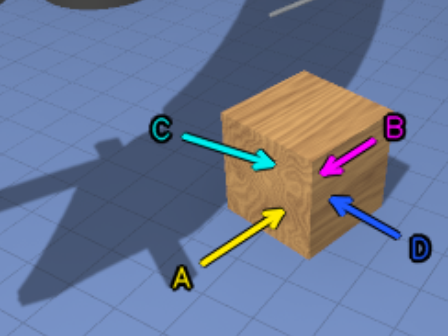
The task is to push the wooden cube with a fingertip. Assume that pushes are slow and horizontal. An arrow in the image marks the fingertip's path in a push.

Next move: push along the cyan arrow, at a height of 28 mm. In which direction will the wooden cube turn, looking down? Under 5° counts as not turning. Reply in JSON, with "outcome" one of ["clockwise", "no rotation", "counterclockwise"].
{"outcome": "counterclockwise"}
